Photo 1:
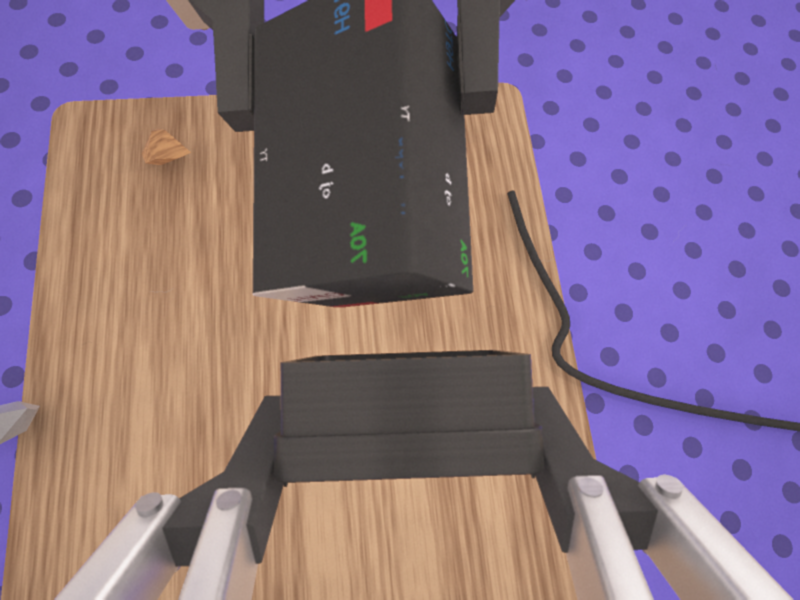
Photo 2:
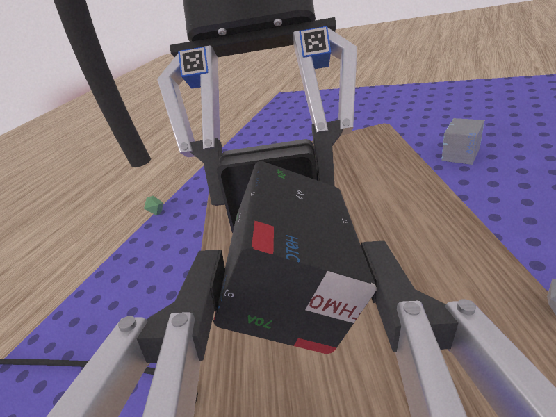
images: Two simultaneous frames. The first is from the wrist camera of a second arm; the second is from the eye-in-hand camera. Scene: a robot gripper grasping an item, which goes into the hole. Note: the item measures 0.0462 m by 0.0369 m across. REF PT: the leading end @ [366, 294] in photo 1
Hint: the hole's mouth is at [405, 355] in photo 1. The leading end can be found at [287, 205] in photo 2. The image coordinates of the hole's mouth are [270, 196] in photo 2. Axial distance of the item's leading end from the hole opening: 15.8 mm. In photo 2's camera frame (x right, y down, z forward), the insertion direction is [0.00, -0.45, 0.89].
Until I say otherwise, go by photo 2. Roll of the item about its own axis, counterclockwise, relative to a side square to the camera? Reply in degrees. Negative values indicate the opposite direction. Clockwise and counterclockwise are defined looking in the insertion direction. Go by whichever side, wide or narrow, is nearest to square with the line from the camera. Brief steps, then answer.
Across its leading end, its midline runs from [245, 191] to [327, 218]
Square to the camera, that would run from [243, 207] to [331, 202]
So it's rolled about 24° clockwise
Answer: -24
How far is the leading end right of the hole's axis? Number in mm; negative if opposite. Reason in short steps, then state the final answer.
Leading end at [287, 205], hole at [270, 196]
Gap along the axis ≈ 15.8 mm
Pushed straight in, it lands at [287, 192]
Its miss has a component of 16.2 px right
Scale that way ≈ 1.76 px/mm
Offset = 16.2 / 1.76 = 9.2 mm
Answer: 9.2
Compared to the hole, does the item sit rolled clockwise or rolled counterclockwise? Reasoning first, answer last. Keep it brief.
Across its leading end, its midline runs from [245, 191] to [327, 218]
Matched to the hole, that would run from [244, 210] to [331, 199]
So it's rolled about 29° clockwise
Answer: Clockwise
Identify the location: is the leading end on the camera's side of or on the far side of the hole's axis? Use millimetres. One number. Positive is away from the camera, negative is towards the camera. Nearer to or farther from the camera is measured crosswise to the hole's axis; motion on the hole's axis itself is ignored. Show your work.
Photo 2: leading end at [287, 205], hole at [270, 196]
Photo 1: leading end at [366, 294], hole at [405, 355]
Let g be the gap along the axis, d the offset away from photo 2's camera, and s the offset to the right in photo 2
s ≈ 9.2 mm
In photo 2 it looks 3.6 mm out along the axis: 0.41 g + 0.91 d - 0.05 s = 3.6
In photo 1 it looks 15.8 mm out along the axis: 1.0 g + 0.03 d + 0.01 s = 15.8
Solving: g = 15.8 mm, d = -2.7 mm
Answer: -2.7
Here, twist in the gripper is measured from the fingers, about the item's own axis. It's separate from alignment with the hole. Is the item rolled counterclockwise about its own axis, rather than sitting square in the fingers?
No
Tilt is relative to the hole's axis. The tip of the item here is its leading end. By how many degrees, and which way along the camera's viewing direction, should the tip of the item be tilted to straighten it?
3° away from the camera
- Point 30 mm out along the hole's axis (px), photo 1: [401, 239]
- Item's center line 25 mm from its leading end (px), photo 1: [364, 200]
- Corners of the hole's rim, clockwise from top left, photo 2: [218, 168], [311, 155], [318, 222], [234, 233]
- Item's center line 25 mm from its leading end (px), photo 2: [288, 231]
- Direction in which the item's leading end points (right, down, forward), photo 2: [-0.01, -0.49, 0.87]
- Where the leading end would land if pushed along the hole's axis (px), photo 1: [368, 356]
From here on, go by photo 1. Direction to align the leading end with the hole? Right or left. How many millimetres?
9.5 mm right
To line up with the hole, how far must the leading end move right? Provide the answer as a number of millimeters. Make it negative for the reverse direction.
9.5
